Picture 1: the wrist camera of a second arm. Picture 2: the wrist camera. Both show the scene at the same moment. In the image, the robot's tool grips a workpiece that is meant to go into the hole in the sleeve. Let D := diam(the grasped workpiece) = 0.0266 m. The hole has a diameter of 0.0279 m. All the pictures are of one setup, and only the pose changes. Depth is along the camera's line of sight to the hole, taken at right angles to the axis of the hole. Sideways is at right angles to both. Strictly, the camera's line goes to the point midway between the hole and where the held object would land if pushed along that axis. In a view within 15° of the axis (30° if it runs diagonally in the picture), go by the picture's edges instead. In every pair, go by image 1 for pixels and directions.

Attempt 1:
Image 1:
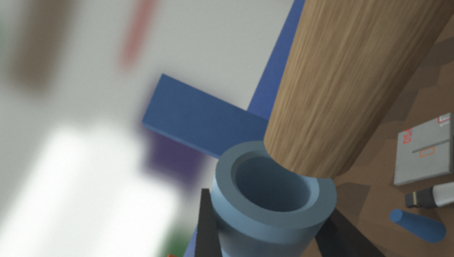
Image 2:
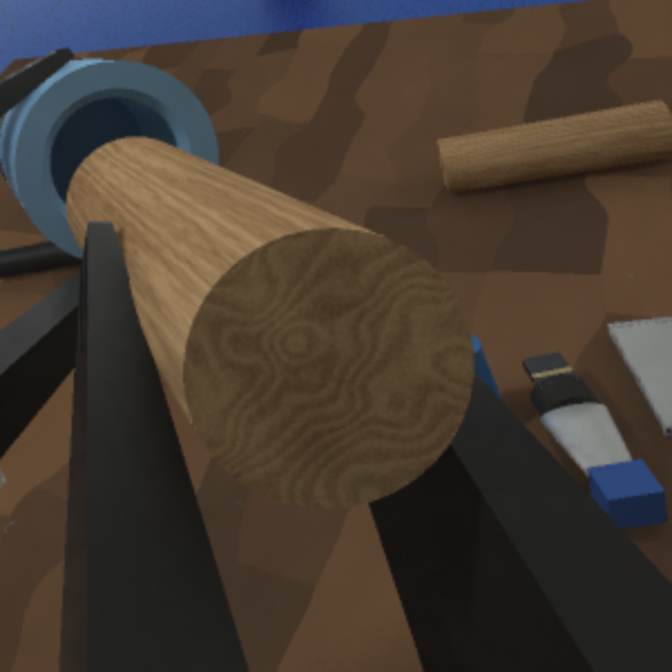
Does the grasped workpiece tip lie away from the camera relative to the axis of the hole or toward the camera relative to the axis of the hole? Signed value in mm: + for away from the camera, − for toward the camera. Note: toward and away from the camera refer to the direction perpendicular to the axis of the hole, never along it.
-1.2
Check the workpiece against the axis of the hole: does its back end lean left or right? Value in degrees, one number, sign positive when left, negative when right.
0
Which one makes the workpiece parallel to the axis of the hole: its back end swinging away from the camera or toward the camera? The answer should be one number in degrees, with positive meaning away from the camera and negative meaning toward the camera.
2
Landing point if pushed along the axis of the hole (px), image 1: (288, 186)
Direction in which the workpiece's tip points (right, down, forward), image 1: [0.02, 0.69, 0.72]

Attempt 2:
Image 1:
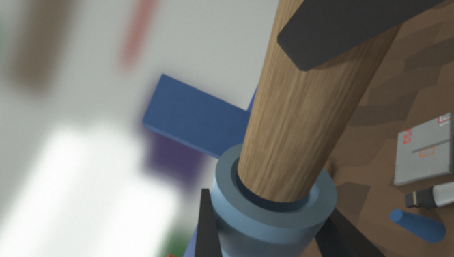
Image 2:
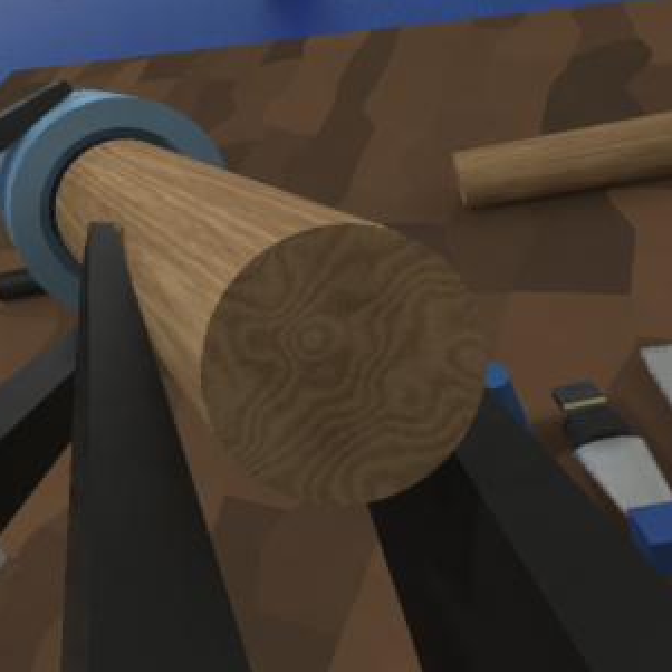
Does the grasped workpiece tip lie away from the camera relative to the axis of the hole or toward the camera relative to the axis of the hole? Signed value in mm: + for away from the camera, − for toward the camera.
0.1
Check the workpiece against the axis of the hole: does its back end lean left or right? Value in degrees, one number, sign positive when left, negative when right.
0
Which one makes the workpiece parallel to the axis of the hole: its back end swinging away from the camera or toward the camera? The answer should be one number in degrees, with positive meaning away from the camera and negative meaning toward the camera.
0
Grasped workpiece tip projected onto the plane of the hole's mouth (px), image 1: (272, 177)
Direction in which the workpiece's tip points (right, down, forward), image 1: [0.00, 0.72, 0.70]

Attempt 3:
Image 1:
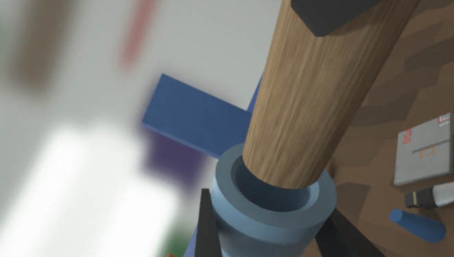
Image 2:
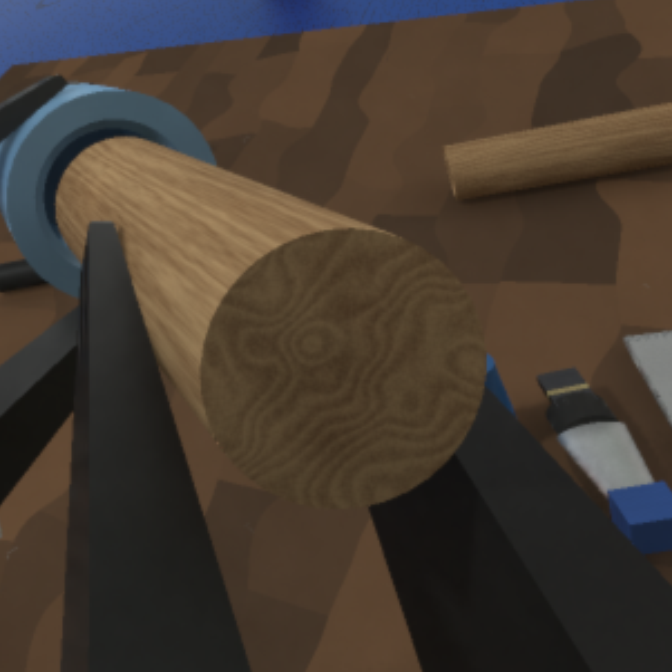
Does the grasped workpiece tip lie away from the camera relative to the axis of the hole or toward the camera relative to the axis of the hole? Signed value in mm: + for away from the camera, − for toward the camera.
0.0
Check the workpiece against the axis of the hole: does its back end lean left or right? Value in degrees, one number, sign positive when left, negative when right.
0
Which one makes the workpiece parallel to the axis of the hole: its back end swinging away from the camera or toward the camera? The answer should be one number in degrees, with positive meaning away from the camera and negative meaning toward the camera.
0
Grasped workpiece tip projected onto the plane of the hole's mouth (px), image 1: (273, 178)
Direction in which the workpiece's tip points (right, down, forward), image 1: [-0.01, 0.71, 0.70]

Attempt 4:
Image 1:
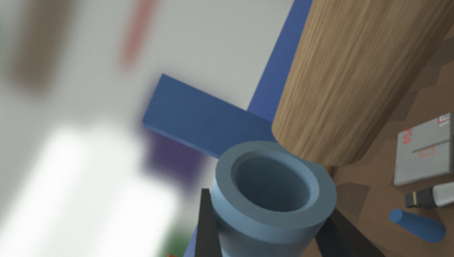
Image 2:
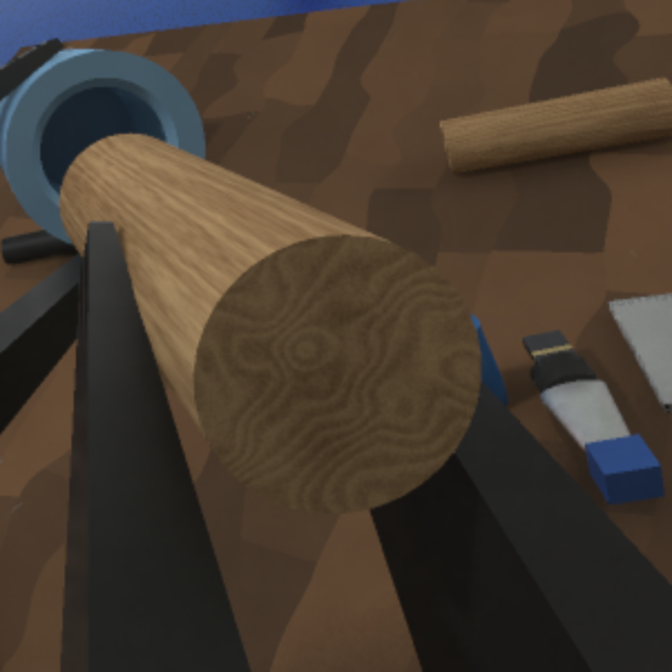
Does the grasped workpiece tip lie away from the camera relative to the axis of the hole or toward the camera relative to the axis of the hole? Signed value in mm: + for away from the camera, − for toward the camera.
-0.8
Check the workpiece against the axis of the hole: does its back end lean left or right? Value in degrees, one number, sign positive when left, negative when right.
0
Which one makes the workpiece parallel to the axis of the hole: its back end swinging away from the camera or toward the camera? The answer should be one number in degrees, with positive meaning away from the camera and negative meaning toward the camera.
0
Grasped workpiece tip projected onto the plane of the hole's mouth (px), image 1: (291, 187)
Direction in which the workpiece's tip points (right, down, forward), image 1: [-0.01, 0.71, 0.70]

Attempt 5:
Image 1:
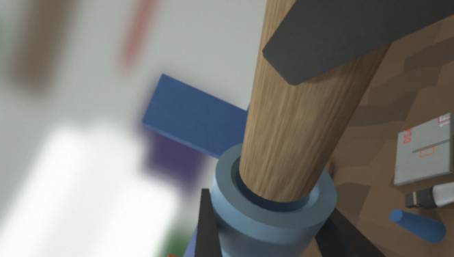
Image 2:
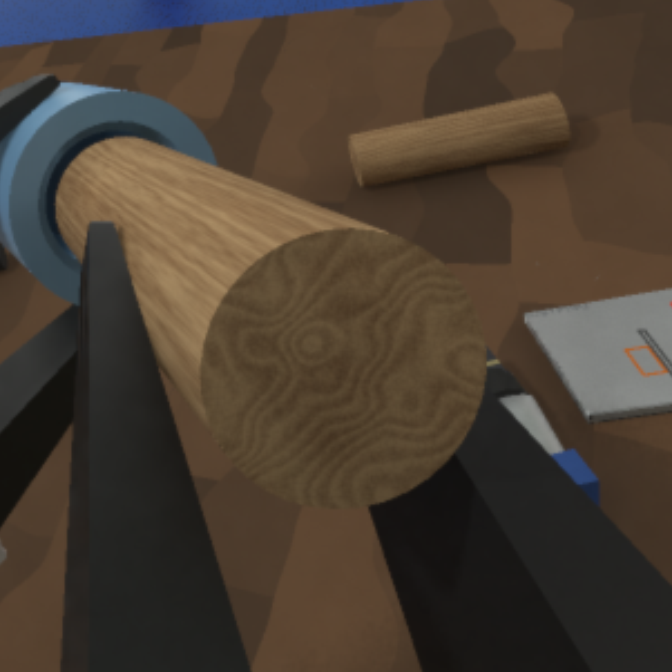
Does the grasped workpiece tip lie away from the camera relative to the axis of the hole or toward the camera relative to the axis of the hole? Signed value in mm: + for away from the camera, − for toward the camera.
0.0
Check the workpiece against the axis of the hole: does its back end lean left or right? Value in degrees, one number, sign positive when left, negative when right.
2
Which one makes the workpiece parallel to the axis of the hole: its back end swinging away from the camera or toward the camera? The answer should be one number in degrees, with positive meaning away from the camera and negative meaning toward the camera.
7
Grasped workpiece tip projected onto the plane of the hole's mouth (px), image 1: (273, 178)
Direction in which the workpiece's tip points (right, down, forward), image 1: [0.09, 0.64, 0.76]
